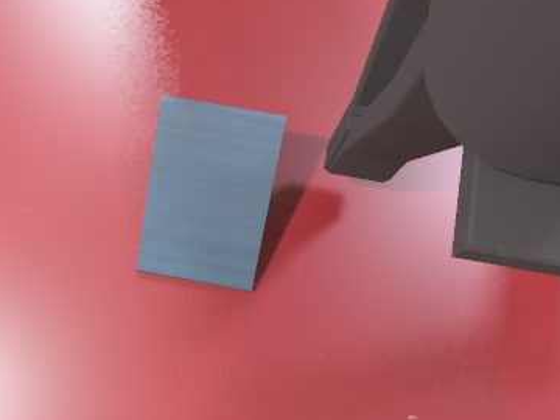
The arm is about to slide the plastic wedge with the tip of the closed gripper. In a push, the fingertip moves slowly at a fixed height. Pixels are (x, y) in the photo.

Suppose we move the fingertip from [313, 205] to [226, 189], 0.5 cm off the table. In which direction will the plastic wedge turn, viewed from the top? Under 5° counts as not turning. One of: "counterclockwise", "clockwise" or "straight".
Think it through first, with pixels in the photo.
In the photo, it goes mostly left.
The center of mass is at [211, 181]. Projected to the push's height, it's at [211, 187].
The push's line passes through the center of mass.
Pushing left, through the center of mass, slides it with almost no turn.
Answer: straight
